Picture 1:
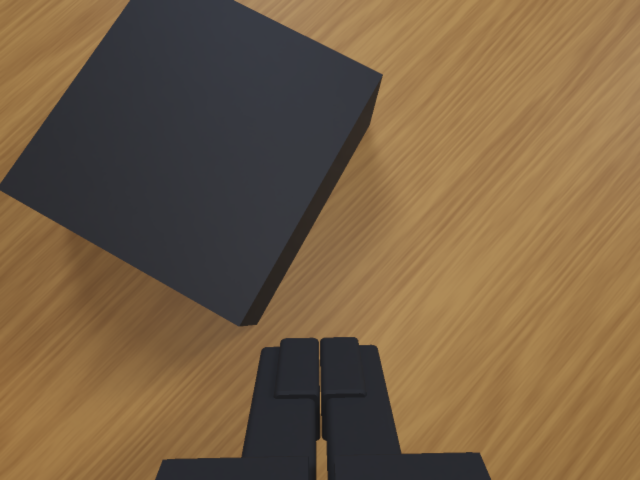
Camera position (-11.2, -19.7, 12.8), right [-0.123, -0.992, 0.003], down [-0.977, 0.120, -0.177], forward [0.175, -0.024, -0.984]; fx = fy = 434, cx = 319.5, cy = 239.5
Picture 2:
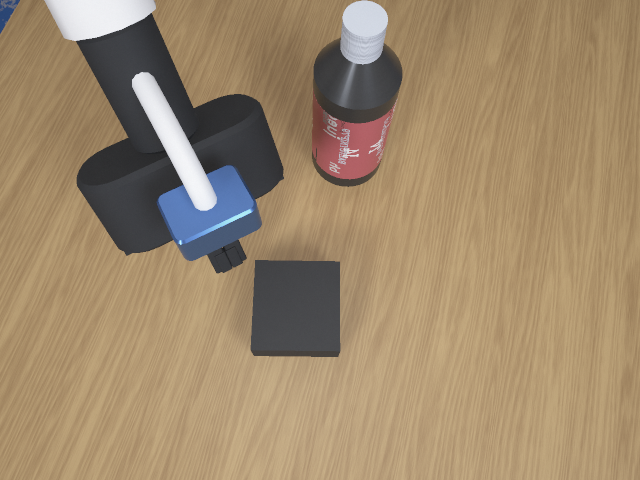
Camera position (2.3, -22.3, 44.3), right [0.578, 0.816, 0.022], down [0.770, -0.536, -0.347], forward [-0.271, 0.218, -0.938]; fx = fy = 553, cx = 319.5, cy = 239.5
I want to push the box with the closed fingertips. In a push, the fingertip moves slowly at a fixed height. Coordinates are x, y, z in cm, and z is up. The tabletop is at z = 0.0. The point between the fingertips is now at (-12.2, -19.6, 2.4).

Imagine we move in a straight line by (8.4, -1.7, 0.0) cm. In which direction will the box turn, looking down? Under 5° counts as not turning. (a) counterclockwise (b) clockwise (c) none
a
